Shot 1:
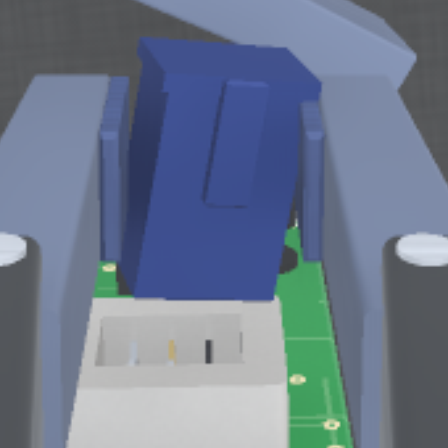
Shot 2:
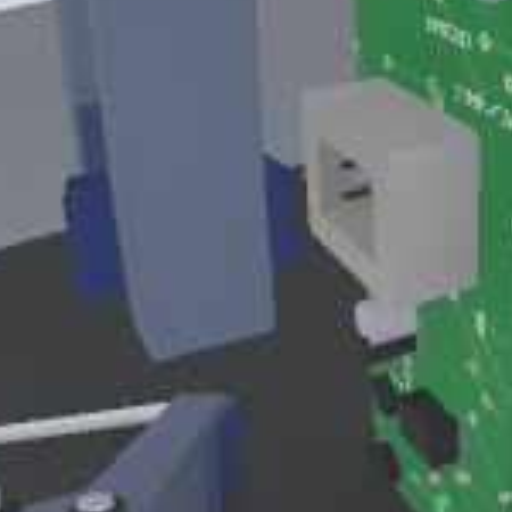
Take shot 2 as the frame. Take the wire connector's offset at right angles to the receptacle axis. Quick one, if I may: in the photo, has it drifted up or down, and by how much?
Up, 1 mm
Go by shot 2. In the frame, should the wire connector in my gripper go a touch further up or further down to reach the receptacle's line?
down
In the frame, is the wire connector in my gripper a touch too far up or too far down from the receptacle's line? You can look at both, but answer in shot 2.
up
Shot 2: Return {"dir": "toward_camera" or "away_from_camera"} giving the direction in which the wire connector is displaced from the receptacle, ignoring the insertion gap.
{"dir": "away_from_camera"}
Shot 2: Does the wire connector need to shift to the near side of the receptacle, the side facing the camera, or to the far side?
near
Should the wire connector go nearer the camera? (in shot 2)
Yes
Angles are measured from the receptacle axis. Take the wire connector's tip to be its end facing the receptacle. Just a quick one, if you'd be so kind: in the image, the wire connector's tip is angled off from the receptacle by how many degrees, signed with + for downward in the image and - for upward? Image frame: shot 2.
+5.1°
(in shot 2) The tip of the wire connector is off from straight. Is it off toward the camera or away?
toward
